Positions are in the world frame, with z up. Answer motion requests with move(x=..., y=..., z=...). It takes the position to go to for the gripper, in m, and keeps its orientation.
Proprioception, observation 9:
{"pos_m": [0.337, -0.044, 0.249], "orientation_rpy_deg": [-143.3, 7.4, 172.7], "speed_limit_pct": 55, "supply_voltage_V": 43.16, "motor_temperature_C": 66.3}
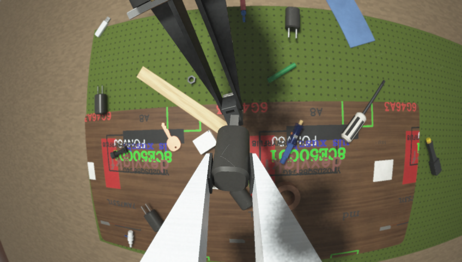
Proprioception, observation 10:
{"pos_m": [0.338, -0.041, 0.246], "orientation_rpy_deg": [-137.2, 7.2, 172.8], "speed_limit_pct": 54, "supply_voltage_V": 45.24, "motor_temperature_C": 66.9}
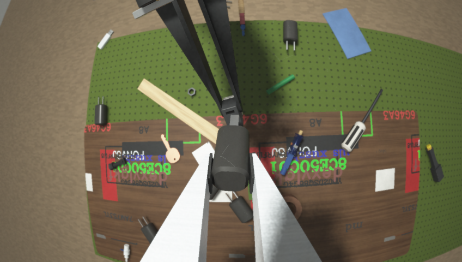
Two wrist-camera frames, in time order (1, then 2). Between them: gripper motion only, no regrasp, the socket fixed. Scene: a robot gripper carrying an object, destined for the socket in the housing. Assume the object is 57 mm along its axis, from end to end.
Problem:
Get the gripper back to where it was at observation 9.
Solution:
move(x=0.337, y=-0.044, z=0.249)
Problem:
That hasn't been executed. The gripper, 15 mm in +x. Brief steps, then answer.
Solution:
Now at [0.338, -0.041, 0.246]
Move by [0.015, 0.000, 0.000]
x: 0.338 + 0.015 = 0.353
y: -0.041 + 0.000 = -0.041
z: 0.246 + 0.000 = 0.246
Answer: move(x=0.353, y=-0.041, z=0.246)
